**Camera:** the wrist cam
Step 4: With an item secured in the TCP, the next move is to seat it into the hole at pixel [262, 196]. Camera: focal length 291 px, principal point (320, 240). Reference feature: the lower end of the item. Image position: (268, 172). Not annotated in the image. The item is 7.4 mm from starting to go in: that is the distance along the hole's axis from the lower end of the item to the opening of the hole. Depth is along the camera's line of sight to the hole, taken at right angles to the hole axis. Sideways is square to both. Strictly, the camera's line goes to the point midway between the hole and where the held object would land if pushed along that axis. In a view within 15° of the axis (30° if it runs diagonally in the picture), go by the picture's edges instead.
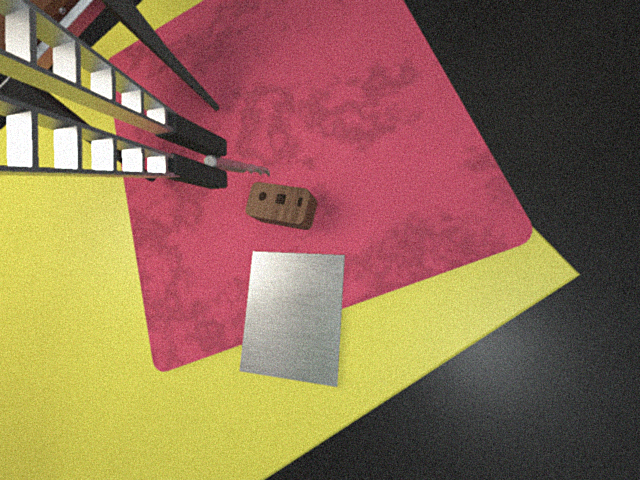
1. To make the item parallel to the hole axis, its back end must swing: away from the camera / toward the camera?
away

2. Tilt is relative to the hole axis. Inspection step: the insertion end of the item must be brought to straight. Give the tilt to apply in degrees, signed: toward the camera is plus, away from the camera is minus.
17°

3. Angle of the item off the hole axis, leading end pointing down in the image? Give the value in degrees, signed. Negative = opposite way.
-12

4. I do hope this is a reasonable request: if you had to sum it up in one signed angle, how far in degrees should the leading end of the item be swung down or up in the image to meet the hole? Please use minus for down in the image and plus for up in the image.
-12°

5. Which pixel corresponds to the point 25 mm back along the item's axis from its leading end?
(256, 170)

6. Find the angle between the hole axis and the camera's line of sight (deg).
33

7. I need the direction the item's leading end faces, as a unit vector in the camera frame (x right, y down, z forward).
[0.18, -0.16, 0.97]

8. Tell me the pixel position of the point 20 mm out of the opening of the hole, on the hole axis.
(251, 187)

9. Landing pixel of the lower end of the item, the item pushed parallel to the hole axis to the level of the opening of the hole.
(271, 175)

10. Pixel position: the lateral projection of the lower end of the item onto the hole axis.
(258, 193)
